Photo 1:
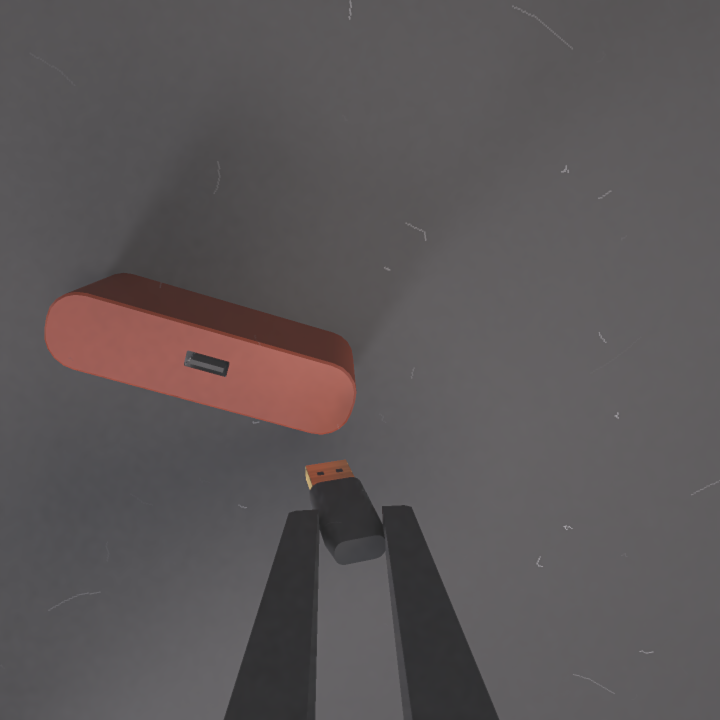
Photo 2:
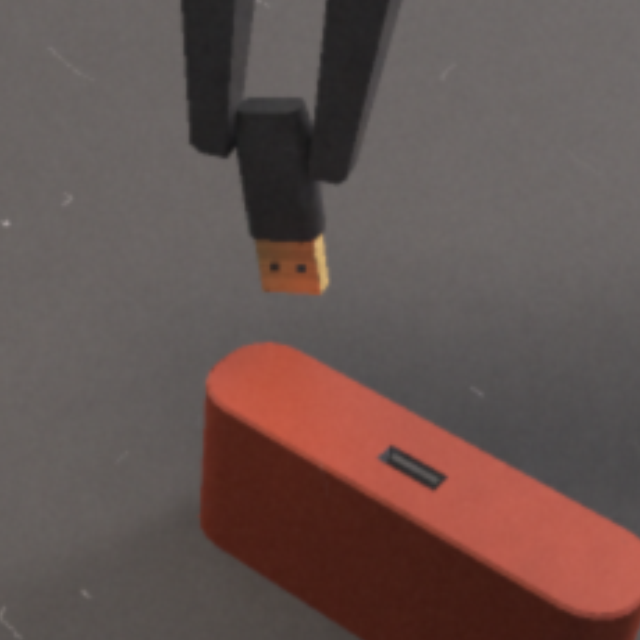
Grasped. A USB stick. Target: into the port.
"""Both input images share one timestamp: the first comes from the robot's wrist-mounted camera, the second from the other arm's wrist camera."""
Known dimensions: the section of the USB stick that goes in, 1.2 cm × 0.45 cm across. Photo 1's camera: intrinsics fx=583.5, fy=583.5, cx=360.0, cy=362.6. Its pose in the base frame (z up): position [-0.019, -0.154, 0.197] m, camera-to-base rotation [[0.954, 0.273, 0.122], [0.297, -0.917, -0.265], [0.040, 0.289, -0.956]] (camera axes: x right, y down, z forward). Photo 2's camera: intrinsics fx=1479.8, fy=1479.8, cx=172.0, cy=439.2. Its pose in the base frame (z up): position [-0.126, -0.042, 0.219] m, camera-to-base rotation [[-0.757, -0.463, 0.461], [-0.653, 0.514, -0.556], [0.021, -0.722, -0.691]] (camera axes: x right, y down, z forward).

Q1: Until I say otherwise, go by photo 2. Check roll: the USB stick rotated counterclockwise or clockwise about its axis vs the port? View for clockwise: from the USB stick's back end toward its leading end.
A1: counterclockwise
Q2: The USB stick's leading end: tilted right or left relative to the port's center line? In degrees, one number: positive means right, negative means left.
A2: +12
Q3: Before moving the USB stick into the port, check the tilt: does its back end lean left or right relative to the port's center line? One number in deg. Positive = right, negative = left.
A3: -12
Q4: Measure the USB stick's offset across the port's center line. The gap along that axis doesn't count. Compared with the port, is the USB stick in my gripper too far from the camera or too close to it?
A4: It's too far from the camera.
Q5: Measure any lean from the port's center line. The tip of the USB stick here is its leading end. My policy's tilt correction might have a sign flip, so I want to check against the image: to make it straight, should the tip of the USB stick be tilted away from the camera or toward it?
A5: The tip should be tilted away from the camera.
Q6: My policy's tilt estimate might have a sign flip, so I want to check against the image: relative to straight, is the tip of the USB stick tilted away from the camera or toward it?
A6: The tip is tilted toward the camera.
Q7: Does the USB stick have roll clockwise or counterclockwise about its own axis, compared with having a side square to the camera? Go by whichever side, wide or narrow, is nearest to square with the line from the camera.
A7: clockwise
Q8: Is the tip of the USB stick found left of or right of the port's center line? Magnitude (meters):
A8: left, 0.026 m
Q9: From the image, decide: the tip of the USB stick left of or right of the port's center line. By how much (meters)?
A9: left, 0.026 m
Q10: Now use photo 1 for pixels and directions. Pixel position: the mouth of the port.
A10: (206, 363)
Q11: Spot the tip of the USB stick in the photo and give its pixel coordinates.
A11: (326, 469)
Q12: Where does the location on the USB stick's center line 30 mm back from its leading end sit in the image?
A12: (352, 530)
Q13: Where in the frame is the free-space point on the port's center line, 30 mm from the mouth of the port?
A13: (179, 401)
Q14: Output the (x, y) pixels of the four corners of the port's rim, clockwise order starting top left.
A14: (187, 350), (230, 362), (226, 377), (183, 365)
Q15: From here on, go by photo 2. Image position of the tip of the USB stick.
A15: (295, 287)
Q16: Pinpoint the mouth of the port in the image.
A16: (412, 467)
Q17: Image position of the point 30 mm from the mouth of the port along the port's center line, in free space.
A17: (437, 335)
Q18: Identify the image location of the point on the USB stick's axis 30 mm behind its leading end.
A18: (275, 144)
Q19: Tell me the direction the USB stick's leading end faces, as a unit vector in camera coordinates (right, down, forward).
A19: [0.17, 0.80, 0.58]
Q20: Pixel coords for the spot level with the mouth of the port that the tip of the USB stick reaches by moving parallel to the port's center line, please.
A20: (292, 320)
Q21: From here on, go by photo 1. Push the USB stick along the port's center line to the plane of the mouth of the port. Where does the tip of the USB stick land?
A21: (326, 456)
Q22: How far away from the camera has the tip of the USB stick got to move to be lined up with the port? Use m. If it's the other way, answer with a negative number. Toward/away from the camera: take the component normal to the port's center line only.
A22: -0.018
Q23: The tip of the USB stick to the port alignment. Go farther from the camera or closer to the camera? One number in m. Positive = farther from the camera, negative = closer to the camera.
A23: -0.018
